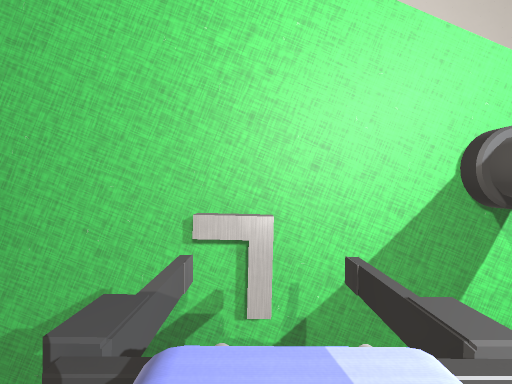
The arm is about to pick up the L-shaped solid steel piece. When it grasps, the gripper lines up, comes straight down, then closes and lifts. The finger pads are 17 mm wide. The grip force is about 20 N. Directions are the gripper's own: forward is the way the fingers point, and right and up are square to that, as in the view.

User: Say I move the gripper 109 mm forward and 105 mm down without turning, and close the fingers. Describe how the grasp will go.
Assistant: The fingers miss it, and close on air.

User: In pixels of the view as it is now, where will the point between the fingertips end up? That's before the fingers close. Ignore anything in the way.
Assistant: (260, 324)

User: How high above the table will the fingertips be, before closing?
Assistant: 3 mm

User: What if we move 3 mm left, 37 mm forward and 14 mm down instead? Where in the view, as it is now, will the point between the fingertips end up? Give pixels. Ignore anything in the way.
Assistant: (261, 268)

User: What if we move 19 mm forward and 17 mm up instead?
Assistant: (267, 233)
